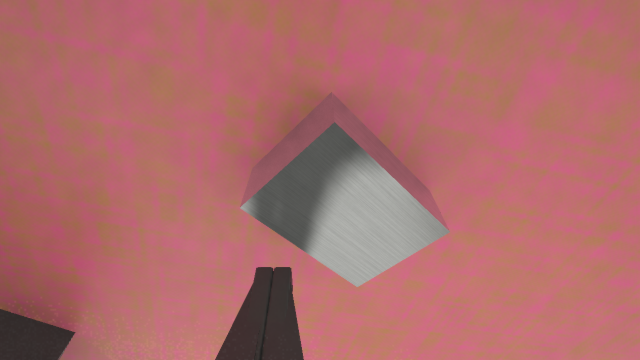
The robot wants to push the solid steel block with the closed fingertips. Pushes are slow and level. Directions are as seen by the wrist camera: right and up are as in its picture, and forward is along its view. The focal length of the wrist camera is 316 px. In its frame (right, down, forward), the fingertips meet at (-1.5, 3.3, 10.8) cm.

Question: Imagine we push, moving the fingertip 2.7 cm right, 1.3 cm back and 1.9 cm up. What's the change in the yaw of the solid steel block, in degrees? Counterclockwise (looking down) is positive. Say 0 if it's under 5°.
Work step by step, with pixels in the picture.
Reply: The push goes from (275, 277) to (358, 227).
In the picture, it goes mostly right.
The center of mass is at (345, 198). Projected to the push's height, it's at (346, 207).
The push's line passes below the center of mass.
Pushing right, below the center of mass, turns it counterclockwise.
Answer: 33

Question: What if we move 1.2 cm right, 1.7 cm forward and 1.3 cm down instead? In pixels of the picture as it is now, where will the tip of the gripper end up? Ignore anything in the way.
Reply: (311, 297)

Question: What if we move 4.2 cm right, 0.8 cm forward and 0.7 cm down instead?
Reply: (392, 289)

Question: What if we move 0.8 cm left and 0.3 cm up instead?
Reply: (253, 269)
